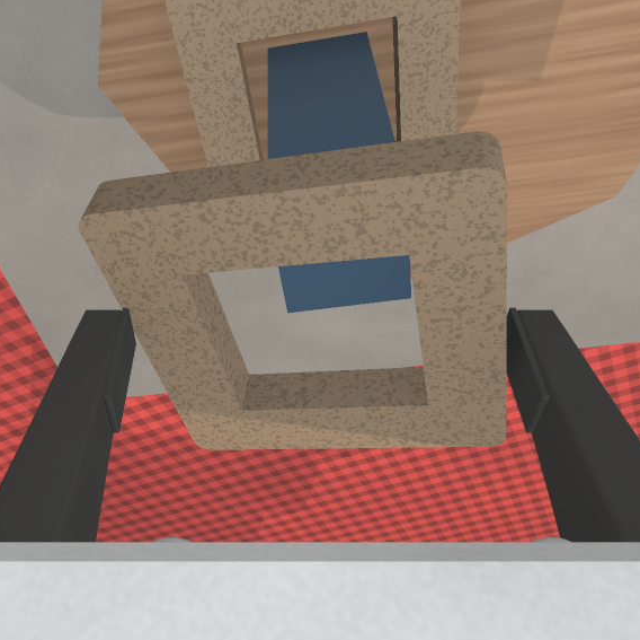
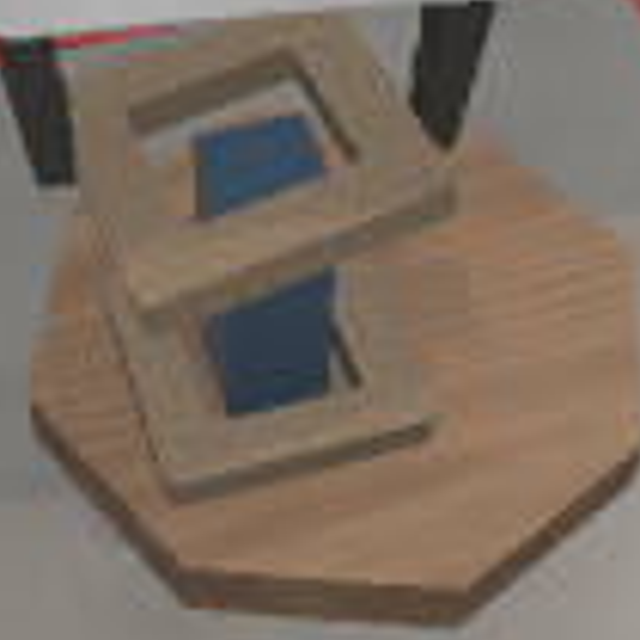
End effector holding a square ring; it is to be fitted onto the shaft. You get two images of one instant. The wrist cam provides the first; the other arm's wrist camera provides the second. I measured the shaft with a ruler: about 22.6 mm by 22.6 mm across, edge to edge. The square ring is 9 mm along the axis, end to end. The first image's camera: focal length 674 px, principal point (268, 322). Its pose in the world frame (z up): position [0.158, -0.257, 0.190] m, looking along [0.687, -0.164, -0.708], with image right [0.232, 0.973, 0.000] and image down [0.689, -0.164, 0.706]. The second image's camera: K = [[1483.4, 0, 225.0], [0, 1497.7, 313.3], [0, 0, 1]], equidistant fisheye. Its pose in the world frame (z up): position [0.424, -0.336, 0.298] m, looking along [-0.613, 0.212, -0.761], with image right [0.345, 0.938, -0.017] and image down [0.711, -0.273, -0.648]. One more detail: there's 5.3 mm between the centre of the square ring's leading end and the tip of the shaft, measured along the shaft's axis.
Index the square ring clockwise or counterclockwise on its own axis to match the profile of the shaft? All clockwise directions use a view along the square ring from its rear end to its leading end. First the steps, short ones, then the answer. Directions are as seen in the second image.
Across its leading end, its midline runs from (96, 225) to (391, 109)
Matched to the shaft, that would run from (93, 217) to (396, 117)
So it's rolled about 4° counterclockwise
So: Clockwise

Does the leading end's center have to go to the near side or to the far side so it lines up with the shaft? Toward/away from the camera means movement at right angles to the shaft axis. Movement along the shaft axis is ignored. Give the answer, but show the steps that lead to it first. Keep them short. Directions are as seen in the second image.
The second image: leading end at (246, 166), shaft at (264, 161)
The first image: leading end at (318, 306), shaft at (343, 258)
Let g be the gap along the axis, d the offset away from the second image's camera, and s the offset to the right in the second image
s ≈ -3.4 mm
In the second image it looks -0.9 mm out along the axis: 0.72 g + 0.69 d + 0.01 s = -0.9
In the first image it looks 7.6 mm out along the axis: 0.64 g - 0.73 d + 0.23 s = 7.6
Solving: g = 5.3 mm, d = -6.8 mm
So: Far side

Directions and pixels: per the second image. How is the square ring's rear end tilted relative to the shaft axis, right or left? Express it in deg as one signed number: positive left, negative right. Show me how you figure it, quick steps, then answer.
Leading end at (246, 166)
10 mm back along its center line: (238, 128)
If it were straight, that would be at (245, 126)
The difference has a component of 7.8 px left
At about 5.52 px/mm, that's 7.8 / 5.52 = 1.4 mm
Its rear end leans asin(1.4 / 10) = 8° that way, so its leading end points right
So: +8

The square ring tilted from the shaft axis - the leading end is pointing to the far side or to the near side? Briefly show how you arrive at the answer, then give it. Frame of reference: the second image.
If it were straight, the square ring would be seen about 46° from end-on
It's seen about 44° from end-on
Its rear end leans 46 - 44 = 2° to the near side, so its leading end points to the far side
So: Far side

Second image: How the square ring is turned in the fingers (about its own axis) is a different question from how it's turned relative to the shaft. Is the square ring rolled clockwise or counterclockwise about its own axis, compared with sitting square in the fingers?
Counterclockwise
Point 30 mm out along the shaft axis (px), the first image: (360, 396)
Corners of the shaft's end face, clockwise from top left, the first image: (267, 213), (408, 194), (411, 298), (287, 313)
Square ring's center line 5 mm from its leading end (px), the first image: (315, 327)
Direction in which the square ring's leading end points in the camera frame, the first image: [0.15, -0.72, 0.68]
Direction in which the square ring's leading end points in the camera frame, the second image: [0.16, 0.61, 0.78]
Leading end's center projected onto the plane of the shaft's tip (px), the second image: (246, 186)
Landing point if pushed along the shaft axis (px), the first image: (316, 286)

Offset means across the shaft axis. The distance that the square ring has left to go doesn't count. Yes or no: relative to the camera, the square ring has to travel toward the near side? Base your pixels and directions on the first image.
Yes
